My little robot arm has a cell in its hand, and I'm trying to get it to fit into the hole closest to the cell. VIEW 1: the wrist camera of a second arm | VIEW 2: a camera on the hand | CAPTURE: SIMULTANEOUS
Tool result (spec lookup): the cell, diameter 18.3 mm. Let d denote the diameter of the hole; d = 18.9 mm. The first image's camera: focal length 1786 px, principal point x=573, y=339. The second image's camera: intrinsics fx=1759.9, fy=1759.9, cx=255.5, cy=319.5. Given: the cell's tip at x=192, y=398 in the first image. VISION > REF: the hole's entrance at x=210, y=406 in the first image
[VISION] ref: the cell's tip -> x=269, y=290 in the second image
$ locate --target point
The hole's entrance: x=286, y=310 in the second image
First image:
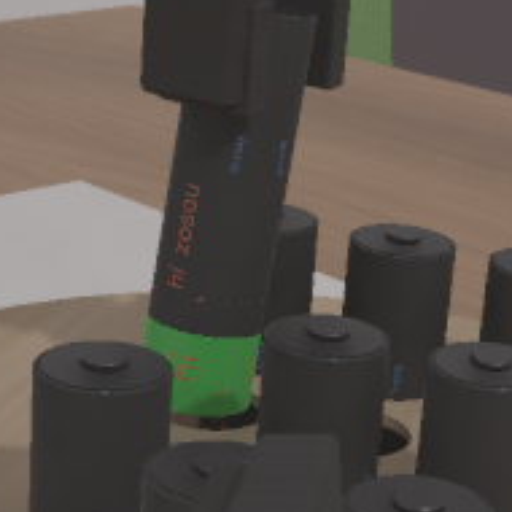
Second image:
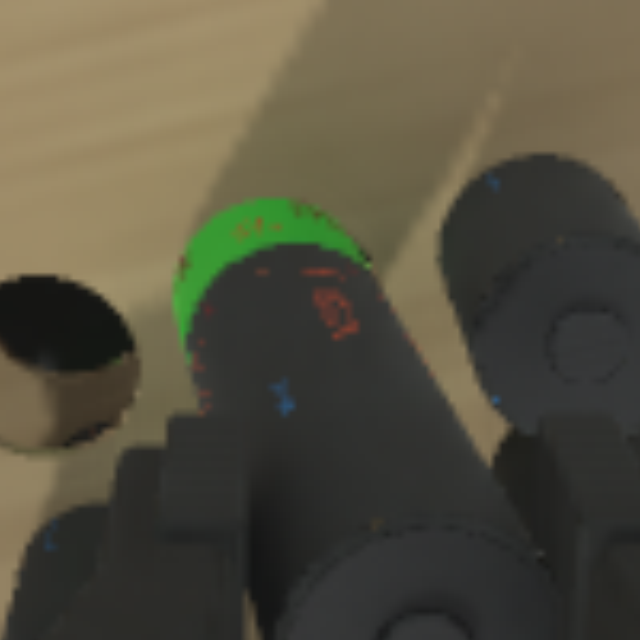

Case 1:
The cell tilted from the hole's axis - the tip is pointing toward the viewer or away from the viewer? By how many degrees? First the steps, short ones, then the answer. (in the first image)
If it were straight, the cell would be seen about 66° from end-on
It's seen about 72° from end-on
Its rear end leans 72 - 66 = 6° away from the viewer, so its tip points toward the viewer
So: Toward, 6°
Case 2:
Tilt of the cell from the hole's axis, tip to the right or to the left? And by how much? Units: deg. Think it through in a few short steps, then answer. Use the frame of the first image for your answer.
Tip at x=192, y=398
30 mm back along its center line: x=222, y=221
If it were straight, that would be at x=203, y=224
The difference has a component of 18.7 px to the right
At about 6.44 px/mm, that's 18.7 / 6.44 = 2.9 mm
Its rear end leans asin(2.9 / 30) = 6° that way, so its tip points to the left
So: Left, 6°
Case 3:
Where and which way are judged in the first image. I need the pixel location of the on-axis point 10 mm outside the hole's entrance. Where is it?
x=214, y=350
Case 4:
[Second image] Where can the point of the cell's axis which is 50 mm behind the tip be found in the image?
x=372, y=535
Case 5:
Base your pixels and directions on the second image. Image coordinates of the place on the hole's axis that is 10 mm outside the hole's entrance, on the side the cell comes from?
x=288, y=345
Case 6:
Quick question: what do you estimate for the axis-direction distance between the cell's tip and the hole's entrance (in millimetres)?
1.3 mm
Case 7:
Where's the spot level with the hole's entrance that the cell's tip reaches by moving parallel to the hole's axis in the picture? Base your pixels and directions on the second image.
x=269, y=286
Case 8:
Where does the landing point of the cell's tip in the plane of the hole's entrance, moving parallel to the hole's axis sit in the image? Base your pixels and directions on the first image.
x=191, y=405
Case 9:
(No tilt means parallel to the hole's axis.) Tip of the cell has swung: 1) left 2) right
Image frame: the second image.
1
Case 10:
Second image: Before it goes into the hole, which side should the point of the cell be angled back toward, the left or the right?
It should be angled back toward the right.
